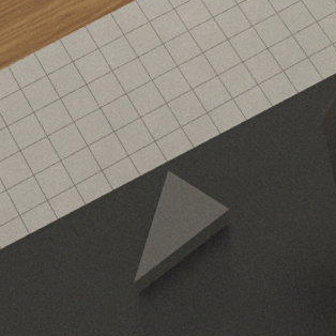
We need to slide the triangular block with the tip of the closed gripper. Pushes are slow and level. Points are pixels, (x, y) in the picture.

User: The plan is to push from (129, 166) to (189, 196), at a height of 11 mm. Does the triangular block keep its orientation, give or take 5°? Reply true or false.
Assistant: false

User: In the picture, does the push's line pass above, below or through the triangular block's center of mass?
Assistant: Above it
